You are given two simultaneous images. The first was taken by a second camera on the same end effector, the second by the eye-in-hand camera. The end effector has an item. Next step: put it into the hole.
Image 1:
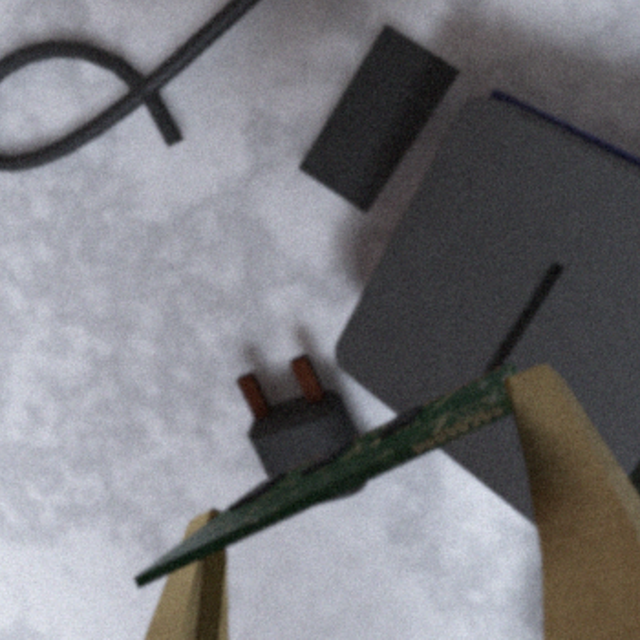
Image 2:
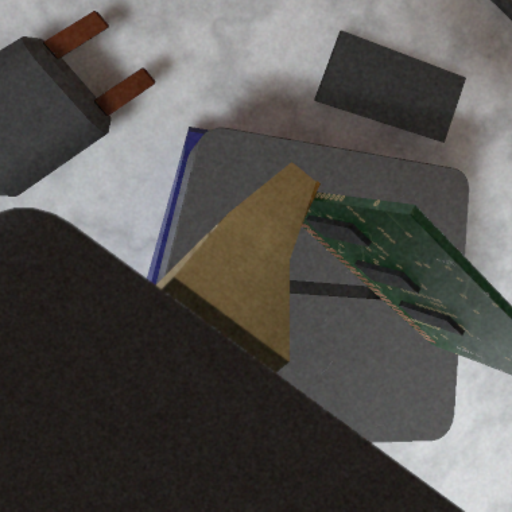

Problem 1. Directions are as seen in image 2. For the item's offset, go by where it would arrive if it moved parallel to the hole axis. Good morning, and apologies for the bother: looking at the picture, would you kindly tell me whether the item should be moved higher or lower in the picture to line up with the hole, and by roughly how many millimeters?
Lower, by 4.9 mm
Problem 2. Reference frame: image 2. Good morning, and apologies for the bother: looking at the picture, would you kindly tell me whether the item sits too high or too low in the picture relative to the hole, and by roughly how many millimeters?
Too high, by 4.9 mm
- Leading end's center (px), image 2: [357, 271]
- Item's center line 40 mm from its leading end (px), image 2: [495, 311]
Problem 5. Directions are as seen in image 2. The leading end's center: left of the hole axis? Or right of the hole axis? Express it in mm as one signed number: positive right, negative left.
-2.4
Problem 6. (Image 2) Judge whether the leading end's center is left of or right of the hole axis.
Left
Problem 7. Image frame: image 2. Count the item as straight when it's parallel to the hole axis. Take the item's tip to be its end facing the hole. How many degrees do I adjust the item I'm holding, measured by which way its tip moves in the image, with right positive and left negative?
15°
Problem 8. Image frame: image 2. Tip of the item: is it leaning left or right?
Left.
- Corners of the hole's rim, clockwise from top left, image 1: [552, 259], [565, 267], [456, 439], [445, 430]
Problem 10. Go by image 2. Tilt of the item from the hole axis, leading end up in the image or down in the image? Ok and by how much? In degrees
Up, 8 degrees
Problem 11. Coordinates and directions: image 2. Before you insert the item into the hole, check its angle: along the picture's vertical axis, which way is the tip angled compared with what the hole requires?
Up
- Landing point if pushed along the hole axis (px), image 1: [481, 351]
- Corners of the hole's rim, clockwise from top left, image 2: [190, 272], [384, 287], [382, 299], [186, 286]
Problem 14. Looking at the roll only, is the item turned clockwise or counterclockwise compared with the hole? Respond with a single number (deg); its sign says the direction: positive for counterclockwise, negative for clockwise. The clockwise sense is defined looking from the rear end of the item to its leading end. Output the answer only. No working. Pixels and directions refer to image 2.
-29
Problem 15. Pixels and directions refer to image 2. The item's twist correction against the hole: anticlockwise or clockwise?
The twist correction is anticlockwise.
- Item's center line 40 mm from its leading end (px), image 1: [318, 491]
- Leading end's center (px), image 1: [382, 429]
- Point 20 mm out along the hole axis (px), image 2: [311, 289]
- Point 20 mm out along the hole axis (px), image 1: [478, 374]
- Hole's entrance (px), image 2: [292, 286]
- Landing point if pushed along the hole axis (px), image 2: [285, 268]
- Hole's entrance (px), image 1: [502, 353]
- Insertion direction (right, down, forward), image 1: [0.53, -0.05, 0.85]
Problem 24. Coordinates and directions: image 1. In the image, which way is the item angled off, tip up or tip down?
Tip down
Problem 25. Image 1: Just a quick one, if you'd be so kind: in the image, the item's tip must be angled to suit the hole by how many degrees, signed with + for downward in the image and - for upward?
-10°
